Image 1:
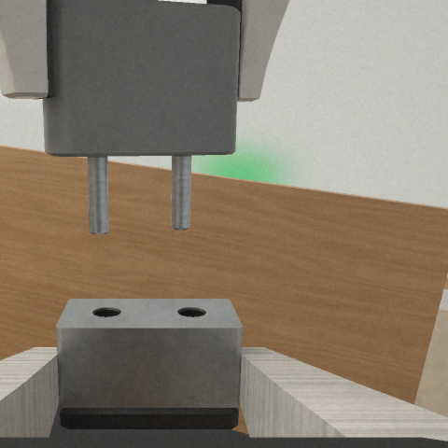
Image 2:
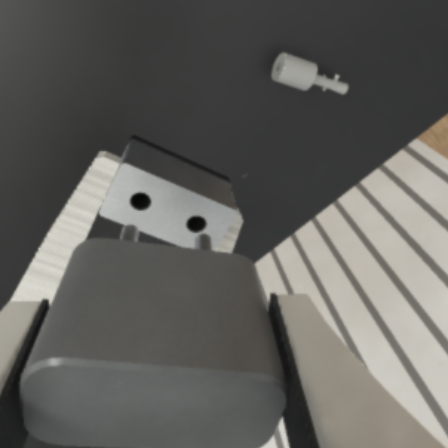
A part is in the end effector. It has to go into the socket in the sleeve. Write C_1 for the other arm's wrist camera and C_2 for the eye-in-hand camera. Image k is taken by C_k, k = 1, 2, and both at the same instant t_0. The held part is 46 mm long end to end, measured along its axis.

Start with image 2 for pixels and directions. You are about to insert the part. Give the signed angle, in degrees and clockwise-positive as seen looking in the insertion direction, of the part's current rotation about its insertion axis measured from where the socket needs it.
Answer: -17°
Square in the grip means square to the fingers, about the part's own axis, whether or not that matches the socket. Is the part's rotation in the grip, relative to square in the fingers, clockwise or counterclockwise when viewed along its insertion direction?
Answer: Clockwise
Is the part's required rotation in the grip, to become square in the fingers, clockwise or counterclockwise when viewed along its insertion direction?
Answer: Counterclockwise
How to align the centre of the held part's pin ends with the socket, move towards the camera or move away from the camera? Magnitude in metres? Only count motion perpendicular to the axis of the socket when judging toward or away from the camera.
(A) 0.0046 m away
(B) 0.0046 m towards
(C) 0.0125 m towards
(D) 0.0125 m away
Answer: A
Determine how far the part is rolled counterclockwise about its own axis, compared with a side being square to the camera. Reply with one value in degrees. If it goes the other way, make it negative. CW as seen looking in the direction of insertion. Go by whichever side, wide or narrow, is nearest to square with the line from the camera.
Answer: -5
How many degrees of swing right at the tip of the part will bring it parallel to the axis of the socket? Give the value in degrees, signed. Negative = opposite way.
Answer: 0
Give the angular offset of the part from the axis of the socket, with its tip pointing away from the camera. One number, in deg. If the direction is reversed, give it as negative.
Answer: 0
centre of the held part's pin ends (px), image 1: (140, 231)
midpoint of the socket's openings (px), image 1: (149, 312)
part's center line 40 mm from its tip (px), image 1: (140, 41)
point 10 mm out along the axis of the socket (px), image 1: (149, 268)
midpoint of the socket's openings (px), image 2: (169, 213)
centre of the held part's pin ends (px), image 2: (167, 234)
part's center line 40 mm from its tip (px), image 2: (158, 378)
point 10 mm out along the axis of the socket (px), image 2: (167, 232)
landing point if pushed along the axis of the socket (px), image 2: (169, 200)
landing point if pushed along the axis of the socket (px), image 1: (141, 306)
